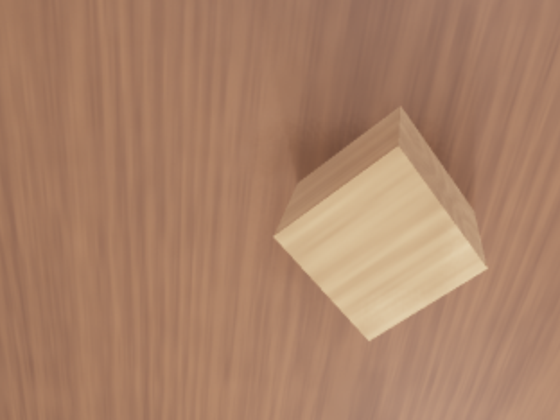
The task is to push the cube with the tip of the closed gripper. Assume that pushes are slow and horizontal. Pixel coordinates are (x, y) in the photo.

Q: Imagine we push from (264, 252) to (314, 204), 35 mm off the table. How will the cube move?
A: It slides, and turns clockwise by about 25° (seen from above).
